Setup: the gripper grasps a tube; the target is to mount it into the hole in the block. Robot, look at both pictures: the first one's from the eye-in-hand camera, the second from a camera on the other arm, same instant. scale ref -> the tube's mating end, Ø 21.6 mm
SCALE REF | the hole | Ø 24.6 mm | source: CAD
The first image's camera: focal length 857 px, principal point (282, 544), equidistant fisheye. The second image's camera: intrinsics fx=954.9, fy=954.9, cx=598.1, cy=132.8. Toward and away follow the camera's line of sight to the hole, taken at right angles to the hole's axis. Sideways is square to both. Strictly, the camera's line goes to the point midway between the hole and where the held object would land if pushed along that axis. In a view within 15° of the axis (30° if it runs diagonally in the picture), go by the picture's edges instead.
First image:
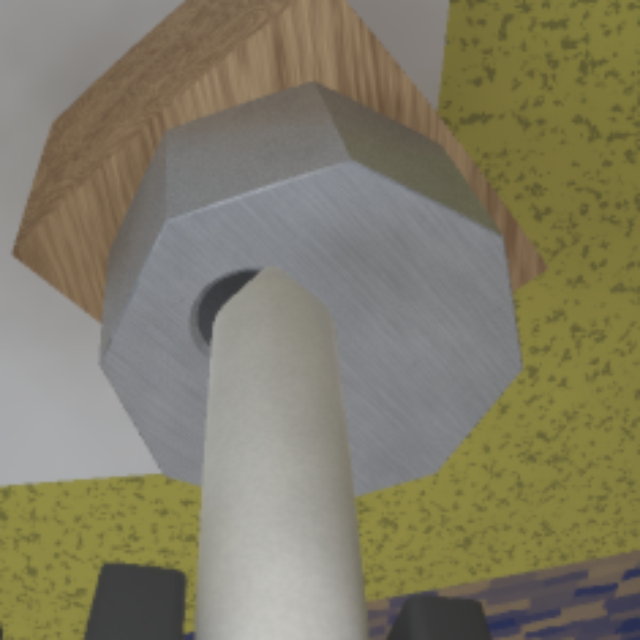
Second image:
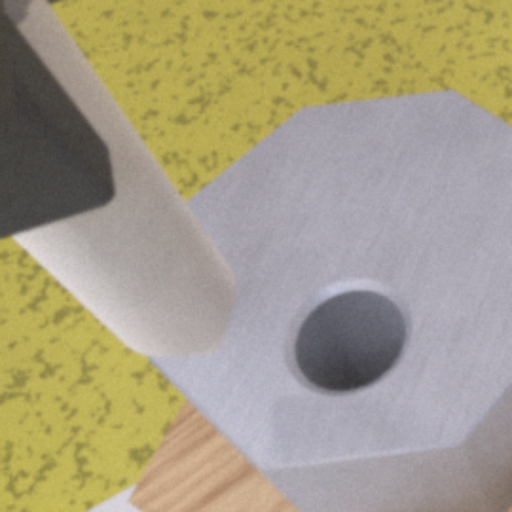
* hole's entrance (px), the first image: (251, 321)
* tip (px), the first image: (272, 278)
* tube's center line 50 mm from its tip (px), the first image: (277, 455)
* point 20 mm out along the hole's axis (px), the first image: (259, 374)
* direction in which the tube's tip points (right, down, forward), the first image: [-0.02, -0.76, 0.65]
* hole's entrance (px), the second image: (348, 334)
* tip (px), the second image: (210, 341)
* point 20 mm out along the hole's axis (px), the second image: (323, 290)
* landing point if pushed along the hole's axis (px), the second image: (244, 382)
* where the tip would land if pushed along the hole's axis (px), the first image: (262, 230)

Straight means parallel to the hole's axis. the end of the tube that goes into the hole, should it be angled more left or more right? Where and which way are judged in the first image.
left

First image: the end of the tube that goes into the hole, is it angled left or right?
right

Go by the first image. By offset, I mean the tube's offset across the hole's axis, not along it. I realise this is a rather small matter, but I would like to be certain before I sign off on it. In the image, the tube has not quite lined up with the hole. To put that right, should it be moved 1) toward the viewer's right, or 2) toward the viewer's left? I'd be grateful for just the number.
2

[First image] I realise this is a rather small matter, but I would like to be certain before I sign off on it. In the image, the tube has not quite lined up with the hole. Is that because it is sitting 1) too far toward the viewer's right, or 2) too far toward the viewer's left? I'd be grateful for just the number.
1

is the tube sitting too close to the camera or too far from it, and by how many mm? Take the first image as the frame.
too close to the camera, 23 mm
